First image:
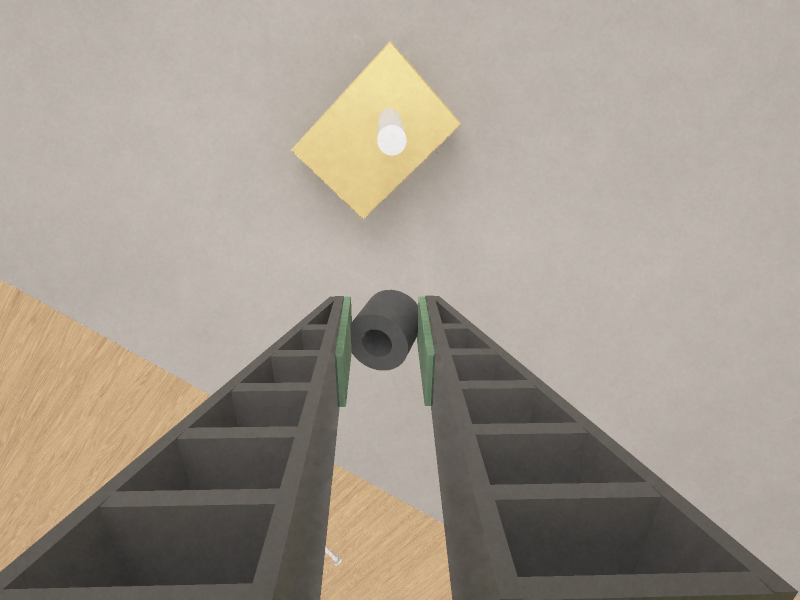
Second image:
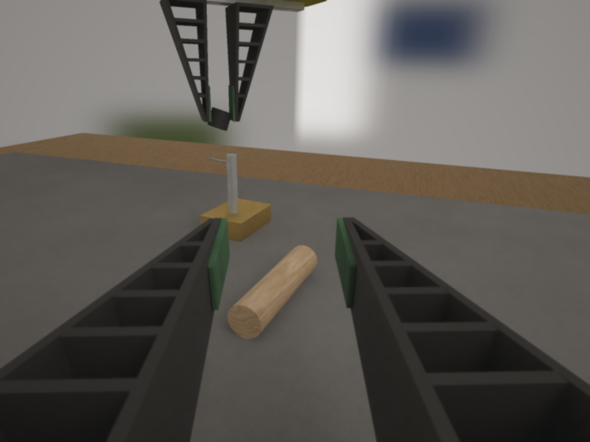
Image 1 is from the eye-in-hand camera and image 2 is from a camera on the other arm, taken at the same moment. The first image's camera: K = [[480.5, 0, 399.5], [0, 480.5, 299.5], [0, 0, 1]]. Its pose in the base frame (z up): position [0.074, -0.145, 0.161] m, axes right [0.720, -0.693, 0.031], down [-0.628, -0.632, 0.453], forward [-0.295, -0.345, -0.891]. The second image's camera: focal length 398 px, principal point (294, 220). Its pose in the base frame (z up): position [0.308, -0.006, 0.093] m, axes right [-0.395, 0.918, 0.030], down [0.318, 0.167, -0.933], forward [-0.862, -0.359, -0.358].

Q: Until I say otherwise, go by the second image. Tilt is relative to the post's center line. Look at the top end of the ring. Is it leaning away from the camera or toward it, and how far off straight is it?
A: Away from the camera, 5 degrees

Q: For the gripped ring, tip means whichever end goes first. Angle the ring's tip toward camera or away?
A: away

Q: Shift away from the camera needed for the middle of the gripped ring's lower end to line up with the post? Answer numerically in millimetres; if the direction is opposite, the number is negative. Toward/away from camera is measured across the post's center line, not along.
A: -42.9

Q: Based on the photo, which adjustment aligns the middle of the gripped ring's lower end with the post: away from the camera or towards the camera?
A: Towards

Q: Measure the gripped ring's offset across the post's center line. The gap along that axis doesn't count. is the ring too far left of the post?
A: yes

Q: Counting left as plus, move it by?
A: -10.0 mm
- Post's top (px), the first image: (391, 140)
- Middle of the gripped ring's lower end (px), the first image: (394, 316)
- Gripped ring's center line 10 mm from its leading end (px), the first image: (382, 334)
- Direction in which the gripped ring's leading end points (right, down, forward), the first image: [0.29, -0.44, 0.85]
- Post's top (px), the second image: (231, 154)
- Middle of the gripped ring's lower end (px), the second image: (217, 127)
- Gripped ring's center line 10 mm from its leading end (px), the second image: (220, 115)
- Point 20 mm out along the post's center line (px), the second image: (230, 126)
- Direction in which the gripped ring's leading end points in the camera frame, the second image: [-0.32, 0.92, 0.21]
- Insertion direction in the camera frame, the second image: [-0.03, 0.93, 0.36]
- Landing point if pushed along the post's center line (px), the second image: (217, 144)
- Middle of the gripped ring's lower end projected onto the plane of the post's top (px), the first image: (393, 294)
